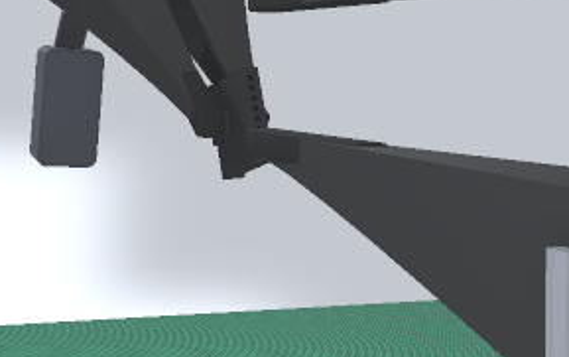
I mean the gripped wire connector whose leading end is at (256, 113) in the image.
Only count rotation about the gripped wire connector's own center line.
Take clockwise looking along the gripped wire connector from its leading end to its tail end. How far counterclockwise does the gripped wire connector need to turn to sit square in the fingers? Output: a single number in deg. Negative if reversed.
-5

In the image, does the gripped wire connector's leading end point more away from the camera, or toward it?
toward

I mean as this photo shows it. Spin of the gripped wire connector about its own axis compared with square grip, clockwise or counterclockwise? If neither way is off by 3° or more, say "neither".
counterclockwise
